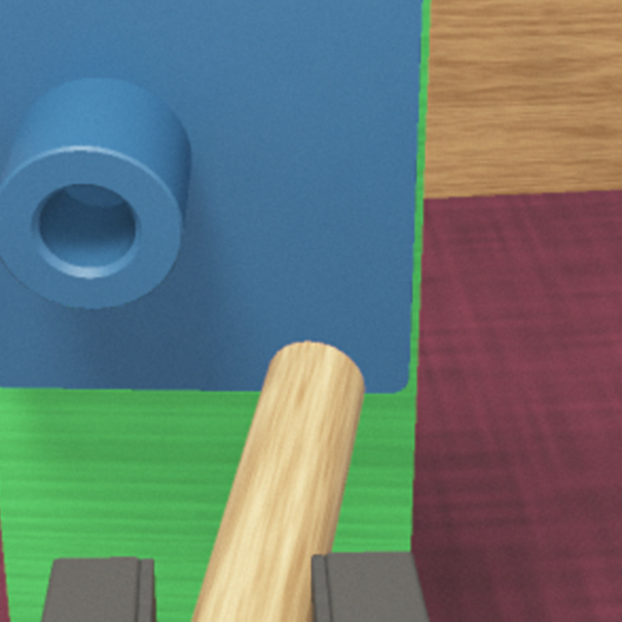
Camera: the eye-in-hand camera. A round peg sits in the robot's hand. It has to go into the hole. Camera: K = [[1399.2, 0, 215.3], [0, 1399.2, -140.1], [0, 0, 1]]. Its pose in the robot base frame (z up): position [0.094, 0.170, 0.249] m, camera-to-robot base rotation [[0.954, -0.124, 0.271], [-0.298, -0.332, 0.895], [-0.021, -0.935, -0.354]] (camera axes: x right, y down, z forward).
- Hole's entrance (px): (86, 231)
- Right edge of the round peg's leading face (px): (354, 383)
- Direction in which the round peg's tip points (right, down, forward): [0.24, -0.34, 0.91]
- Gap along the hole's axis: 11 mm
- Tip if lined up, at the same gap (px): (74, 287)
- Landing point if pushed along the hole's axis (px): (315, 314)
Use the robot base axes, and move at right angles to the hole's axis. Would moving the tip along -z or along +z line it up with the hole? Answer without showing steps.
+z
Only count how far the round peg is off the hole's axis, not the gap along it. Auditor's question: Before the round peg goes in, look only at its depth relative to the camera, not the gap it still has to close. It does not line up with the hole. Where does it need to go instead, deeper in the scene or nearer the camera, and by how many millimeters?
Nearer the camera, 10 mm
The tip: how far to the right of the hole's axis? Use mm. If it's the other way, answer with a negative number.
30
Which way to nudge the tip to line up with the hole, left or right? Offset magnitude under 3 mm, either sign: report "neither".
Left
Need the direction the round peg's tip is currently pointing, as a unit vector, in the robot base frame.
[0.52, 0.86, 0.00]
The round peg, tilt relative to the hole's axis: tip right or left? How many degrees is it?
Right, 11 deg
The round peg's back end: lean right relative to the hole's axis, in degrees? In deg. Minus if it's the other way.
-11
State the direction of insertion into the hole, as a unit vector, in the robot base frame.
[0.34, 0.94, 0.00]
